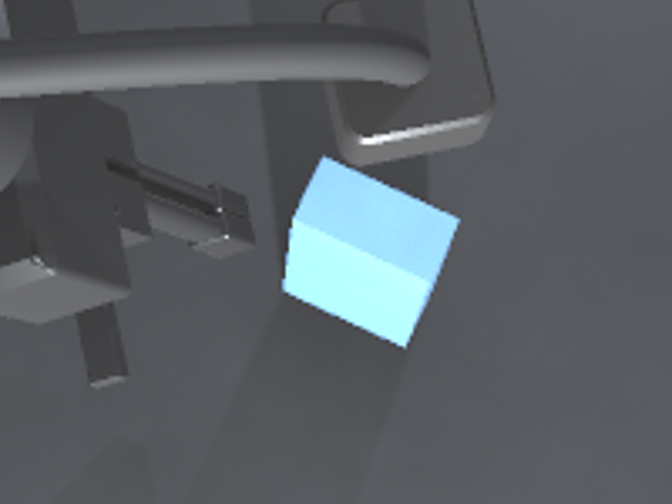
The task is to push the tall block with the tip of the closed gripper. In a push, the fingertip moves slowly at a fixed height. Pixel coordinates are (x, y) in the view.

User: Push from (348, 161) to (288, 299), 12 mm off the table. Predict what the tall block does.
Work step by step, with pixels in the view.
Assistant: In the view, it goes mostly down.
The center of mass is at (366, 257). Projected to the push's height, it's at (359, 282).
The push's line passes left of the center of mass.
Pushing down, left of the center of mass, turns it counterclockwise.
Answer: It slides, and turns counterclockwise by about 60° (seen from above).
